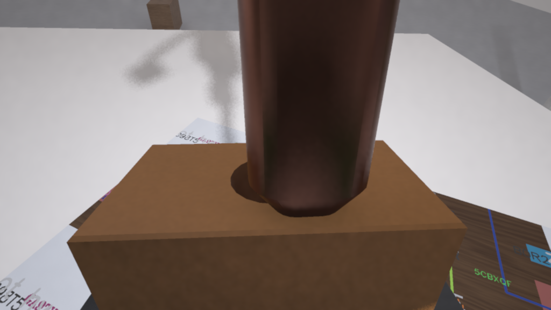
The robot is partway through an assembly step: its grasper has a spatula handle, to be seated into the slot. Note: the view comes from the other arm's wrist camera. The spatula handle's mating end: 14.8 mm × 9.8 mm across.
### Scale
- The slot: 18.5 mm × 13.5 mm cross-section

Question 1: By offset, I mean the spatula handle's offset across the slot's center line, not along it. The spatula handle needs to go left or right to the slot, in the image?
Left

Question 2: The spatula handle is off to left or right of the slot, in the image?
Right

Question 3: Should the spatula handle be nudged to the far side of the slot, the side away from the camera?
Yes

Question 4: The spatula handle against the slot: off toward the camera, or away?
toward the camera
